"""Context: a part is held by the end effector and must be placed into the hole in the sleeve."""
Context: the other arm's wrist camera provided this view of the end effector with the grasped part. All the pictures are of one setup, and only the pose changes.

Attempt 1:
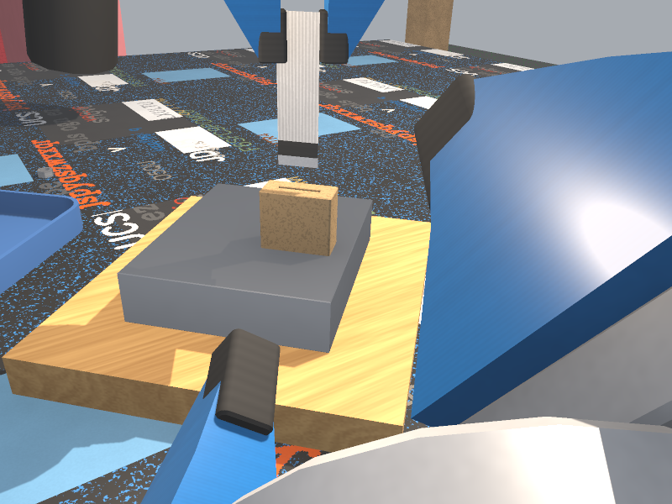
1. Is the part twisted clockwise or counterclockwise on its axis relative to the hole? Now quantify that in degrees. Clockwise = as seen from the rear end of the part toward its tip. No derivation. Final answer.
0 degrees
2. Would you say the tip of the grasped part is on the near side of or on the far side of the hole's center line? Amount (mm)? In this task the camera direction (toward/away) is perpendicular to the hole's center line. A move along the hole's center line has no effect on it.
far side, 0.1 mm
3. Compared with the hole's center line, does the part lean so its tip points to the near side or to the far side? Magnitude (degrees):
0 degrees
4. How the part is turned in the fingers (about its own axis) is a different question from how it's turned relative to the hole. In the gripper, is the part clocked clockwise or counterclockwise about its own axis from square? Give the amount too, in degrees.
clockwise, 20 degrees
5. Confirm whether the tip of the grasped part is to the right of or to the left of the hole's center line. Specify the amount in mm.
left, 0.5 mm
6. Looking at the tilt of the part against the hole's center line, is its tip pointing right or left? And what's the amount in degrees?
0 degrees

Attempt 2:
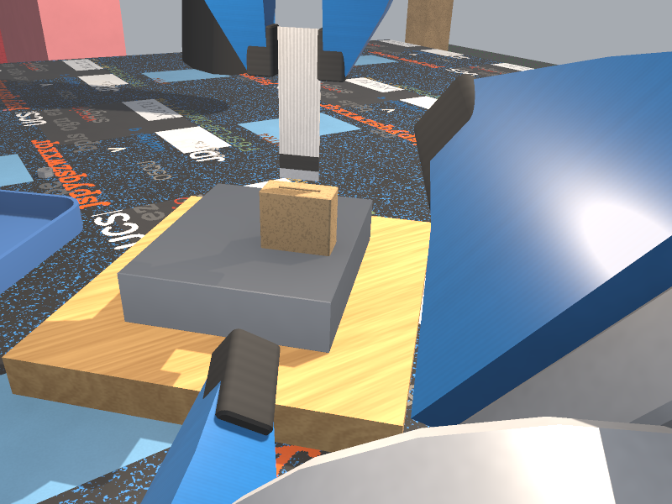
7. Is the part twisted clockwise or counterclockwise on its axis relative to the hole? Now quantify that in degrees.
0 degrees
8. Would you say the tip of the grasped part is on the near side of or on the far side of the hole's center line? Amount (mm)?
0.0 mm
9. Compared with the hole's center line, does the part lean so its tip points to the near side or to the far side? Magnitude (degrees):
0 degrees
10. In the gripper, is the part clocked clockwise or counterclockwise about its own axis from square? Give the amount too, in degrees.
0 degrees
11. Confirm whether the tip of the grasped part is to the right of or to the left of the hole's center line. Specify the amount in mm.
0.0 mm
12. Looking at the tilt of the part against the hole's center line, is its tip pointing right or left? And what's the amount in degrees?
0 degrees

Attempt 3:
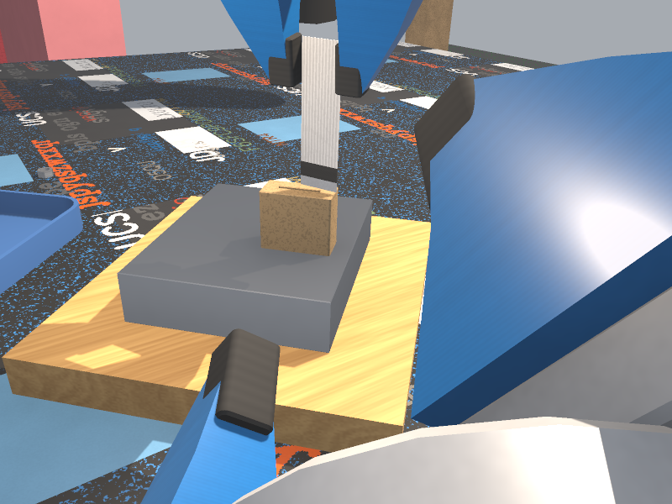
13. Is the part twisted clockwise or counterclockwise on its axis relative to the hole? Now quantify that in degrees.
clockwise, 15 degrees
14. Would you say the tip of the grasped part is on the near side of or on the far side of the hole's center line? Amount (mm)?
near side, 2.3 mm
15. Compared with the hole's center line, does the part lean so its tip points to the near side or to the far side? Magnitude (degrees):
far side, 3 degrees
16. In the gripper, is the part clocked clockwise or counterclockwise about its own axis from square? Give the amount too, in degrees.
clockwise, 4 degrees
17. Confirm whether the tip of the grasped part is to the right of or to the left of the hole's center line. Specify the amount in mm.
right, 7.8 mm
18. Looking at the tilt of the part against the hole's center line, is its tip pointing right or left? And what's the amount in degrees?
0 degrees

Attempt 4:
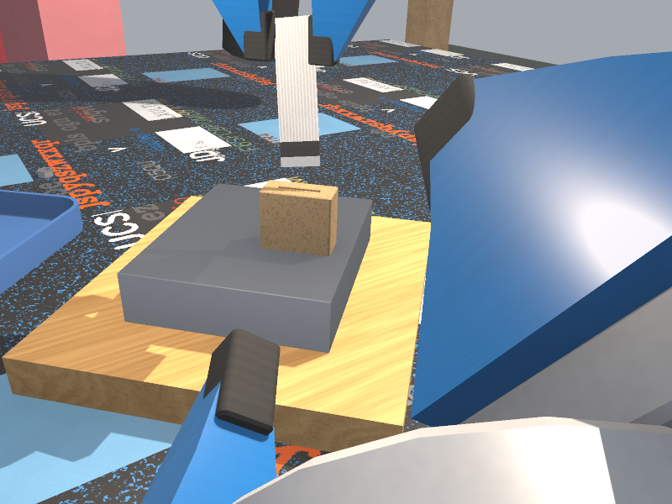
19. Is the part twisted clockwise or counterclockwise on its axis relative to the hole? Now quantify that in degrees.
counterclockwise, 1 degree
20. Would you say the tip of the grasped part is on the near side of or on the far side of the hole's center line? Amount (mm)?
far side, 2.2 mm
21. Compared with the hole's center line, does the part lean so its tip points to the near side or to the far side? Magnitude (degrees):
near side, 17 degrees
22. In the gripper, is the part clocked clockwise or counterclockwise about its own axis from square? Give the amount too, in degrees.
counterclockwise, 5 degrees
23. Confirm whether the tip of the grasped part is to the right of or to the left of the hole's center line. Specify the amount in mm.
right, 0.6 mm
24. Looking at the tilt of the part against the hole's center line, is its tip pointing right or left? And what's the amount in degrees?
right, 3 degrees

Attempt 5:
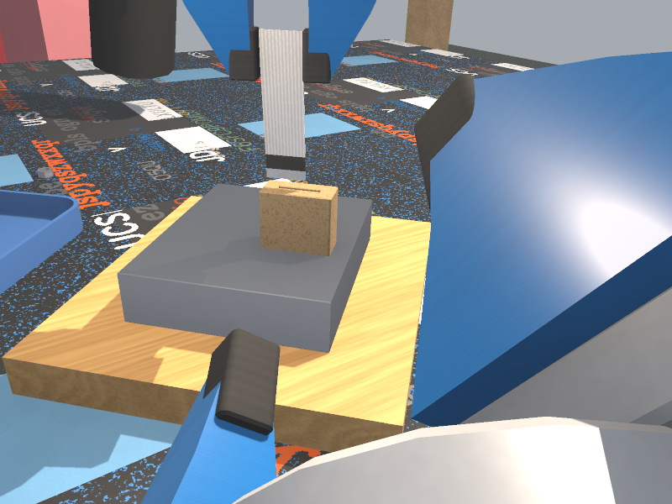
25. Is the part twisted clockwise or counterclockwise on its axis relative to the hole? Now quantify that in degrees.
counterclockwise, 1 degree
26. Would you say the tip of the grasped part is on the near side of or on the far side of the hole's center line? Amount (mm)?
far side, 0.9 mm
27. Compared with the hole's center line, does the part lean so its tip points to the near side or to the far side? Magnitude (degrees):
far side, 5 degrees
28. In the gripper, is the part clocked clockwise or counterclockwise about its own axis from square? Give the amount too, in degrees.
clockwise, 10 degrees
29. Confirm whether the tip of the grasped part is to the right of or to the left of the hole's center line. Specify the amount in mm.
left, 5.2 mm
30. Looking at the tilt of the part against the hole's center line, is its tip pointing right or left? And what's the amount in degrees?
right, 2 degrees

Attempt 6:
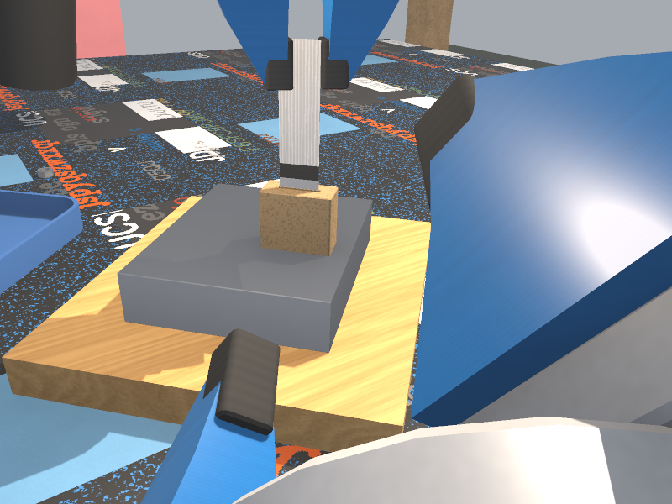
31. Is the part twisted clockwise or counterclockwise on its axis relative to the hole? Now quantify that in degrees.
0 degrees
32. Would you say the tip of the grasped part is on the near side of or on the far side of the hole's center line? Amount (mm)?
0.0 mm
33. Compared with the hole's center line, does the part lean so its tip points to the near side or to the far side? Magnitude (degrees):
0 degrees
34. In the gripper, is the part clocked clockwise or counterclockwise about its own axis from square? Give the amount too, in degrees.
clockwise, 25 degrees
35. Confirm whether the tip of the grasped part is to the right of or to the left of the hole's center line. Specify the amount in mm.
0.0 mm
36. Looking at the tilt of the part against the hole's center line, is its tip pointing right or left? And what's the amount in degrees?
0 degrees

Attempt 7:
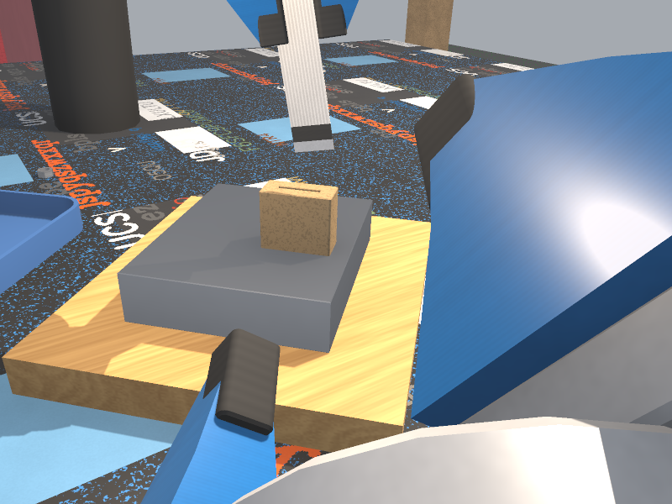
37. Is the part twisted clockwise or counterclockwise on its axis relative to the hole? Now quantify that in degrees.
clockwise, 3 degrees
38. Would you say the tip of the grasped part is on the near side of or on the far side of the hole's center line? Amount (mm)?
near side, 0.7 mm
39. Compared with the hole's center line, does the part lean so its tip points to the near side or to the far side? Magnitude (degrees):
near side, 6 degrees
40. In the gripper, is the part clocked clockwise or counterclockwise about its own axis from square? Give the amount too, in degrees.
clockwise, 23 degrees
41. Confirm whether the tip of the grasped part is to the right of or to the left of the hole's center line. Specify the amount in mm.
right, 6.0 mm
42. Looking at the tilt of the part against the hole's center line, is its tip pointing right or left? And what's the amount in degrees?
right, 9 degrees

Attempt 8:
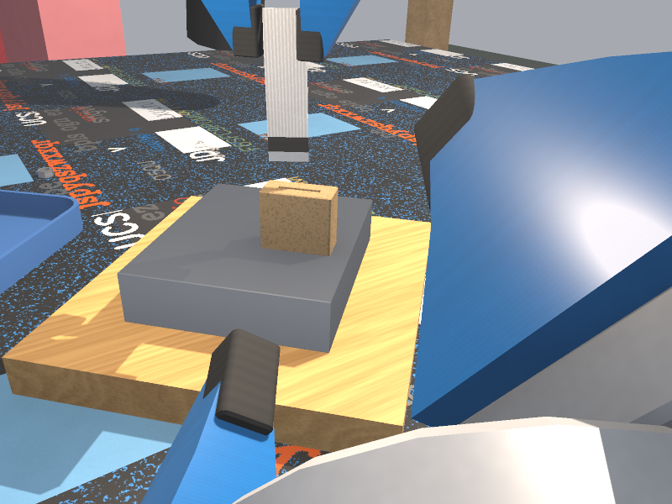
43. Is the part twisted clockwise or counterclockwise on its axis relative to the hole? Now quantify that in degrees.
counterclockwise, 9 degrees
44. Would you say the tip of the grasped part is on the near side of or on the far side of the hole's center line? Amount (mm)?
far side, 4.1 mm
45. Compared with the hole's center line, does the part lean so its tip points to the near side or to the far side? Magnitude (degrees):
0 degrees
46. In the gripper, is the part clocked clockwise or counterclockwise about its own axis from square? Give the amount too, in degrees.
counterclockwise, 11 degrees
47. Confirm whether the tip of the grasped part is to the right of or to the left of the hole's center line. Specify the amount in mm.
left, 4.1 mm
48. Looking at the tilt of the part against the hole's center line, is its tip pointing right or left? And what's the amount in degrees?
right, 1 degree
